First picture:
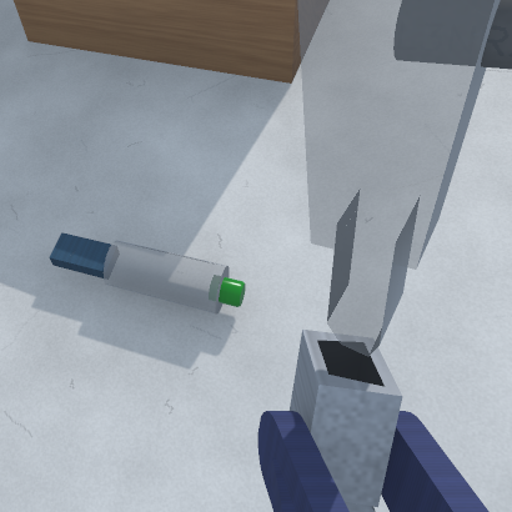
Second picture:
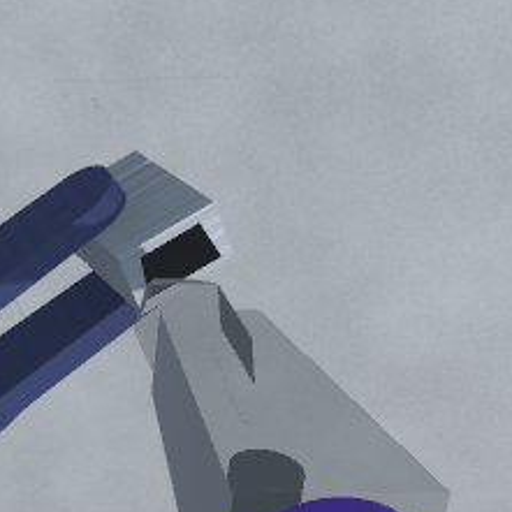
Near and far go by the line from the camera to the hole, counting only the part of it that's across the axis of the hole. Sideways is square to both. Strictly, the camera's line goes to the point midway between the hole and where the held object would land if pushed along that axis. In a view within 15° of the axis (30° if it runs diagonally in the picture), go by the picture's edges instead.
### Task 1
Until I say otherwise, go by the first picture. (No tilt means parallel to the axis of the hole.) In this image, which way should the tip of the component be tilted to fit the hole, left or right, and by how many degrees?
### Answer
Left, 2 degrees
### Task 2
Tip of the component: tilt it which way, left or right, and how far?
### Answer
2° to the left
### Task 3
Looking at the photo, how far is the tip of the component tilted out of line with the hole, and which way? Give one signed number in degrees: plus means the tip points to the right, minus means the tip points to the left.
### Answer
2°
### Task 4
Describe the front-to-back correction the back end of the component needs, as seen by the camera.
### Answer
Leaning away from the camera
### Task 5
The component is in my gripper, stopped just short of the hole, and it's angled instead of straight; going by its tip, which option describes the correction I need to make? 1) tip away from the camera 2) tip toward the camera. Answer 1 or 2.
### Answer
2
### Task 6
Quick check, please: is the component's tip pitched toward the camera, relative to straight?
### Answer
No
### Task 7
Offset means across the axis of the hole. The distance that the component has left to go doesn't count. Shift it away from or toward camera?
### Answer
Away
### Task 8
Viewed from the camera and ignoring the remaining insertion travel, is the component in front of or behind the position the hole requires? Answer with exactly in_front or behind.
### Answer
in_front
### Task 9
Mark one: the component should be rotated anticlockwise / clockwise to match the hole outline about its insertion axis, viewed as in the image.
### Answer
anticlockwise
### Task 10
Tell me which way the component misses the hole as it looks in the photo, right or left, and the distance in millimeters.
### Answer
Right, 1.1 millimeters
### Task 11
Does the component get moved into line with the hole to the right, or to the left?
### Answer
left
